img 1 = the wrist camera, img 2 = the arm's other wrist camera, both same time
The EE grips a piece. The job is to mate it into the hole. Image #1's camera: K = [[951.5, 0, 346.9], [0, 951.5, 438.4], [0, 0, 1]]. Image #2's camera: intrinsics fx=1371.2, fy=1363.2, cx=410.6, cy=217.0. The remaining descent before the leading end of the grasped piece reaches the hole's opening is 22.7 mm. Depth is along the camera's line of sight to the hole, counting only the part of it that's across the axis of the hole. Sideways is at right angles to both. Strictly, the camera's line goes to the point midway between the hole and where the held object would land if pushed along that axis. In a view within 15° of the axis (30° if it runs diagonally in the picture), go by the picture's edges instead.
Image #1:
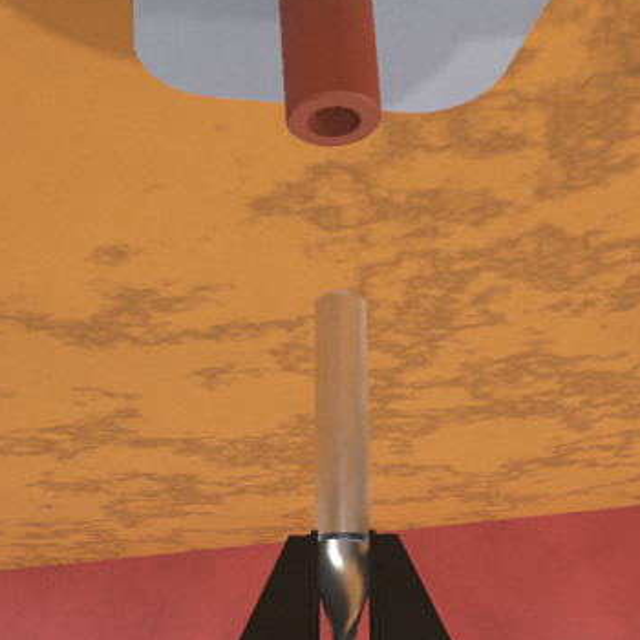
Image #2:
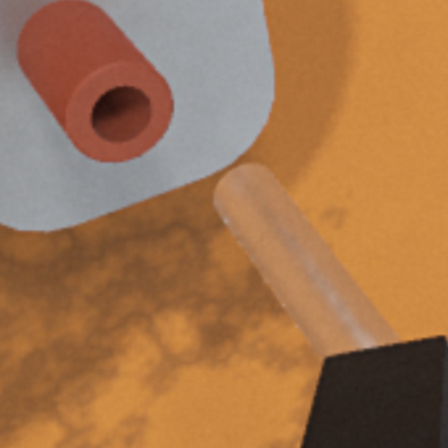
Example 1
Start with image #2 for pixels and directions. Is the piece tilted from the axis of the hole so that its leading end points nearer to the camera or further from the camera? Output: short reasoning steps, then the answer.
If it were straight, the piece would be seen about 37° from end-on
It's seen about 40° from end-on
Its back end leans 40 - 37 = 3° further from the camera, so its leading end points nearer to the camera
Answer: Nearer
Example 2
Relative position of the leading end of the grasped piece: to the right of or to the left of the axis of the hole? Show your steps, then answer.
Leading end at (242, 188), hole at (121, 114)
Gap along the axis ≈ 22.7 mm
Pushed straight in, it lands at (162, 96)
Its miss has a component of 42.8 px to the right
Scale that way ≈ 8.93 px/mm
Offset = 42.8 / 8.93 = 4.8 mm
Answer: Right
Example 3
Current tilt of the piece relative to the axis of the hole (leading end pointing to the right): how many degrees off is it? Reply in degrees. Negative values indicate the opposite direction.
3
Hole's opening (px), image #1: (334, 122)
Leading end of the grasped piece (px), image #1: (340, 299)
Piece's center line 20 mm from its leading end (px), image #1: (342, 448)
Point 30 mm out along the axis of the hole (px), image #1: (349, 339)
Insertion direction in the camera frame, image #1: [-0.07, -0.97, 0.24]
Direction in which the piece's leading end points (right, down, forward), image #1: [-0.01, -0.96, 0.28]
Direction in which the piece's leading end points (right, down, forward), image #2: [-0.47, -0.54, 0.70]
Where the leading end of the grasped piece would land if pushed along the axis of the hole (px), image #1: (329, 143)
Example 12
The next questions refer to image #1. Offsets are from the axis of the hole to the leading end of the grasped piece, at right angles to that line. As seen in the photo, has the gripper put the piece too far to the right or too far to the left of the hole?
It has put it too far to the left.
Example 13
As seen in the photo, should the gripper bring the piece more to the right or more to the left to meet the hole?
It should bring it more to the right.
